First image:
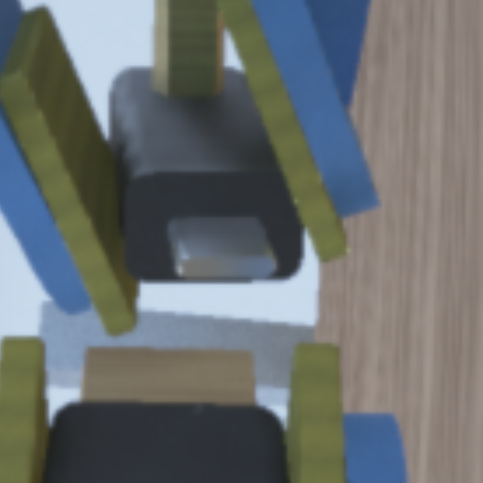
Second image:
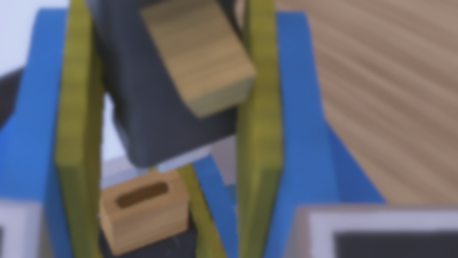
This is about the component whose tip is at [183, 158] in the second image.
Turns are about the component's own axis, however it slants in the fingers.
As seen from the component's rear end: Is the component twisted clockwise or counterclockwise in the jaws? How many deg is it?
Counterclockwise, 22°

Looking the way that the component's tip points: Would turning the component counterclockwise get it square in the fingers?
No

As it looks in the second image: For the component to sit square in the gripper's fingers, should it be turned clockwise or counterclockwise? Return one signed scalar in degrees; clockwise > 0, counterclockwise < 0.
22

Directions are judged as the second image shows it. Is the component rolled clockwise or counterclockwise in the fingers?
Counterclockwise
